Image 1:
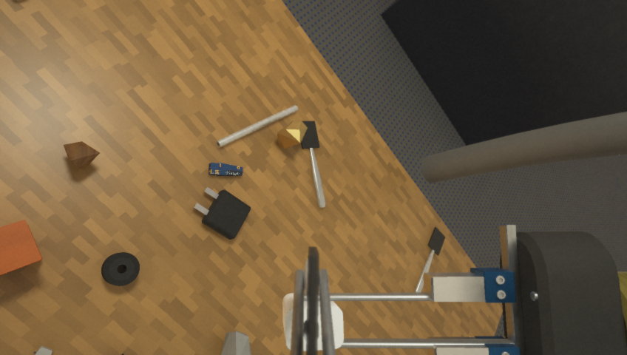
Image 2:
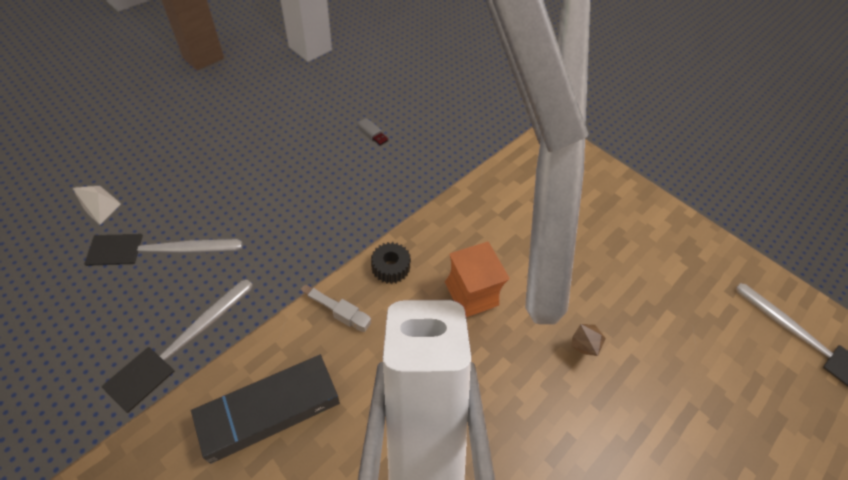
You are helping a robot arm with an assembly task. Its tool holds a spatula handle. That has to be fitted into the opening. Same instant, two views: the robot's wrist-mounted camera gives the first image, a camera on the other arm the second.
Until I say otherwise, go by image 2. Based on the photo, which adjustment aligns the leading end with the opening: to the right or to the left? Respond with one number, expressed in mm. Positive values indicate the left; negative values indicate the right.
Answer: 33.6

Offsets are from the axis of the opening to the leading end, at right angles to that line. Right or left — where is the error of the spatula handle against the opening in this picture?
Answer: Right
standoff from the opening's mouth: 2.4 mm
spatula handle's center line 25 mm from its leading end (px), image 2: (553, 236)

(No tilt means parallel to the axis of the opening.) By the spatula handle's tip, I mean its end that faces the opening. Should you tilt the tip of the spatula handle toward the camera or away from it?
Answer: away

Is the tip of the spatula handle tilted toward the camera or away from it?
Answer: toward
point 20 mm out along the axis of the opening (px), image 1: (315, 341)
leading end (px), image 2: (545, 320)
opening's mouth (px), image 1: (311, 330)
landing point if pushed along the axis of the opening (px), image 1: (310, 267)
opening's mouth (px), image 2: (423, 327)
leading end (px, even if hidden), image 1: (311, 267)
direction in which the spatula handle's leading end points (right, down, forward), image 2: [0.00, 0.93, 0.36]

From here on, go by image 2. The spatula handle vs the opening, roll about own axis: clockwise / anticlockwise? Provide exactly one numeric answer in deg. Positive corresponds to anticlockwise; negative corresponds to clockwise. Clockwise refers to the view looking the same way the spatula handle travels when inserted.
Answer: -2
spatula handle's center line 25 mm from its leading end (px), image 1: (311, 272)
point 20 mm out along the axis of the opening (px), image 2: (423, 265)
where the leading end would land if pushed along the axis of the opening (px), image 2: (544, 327)
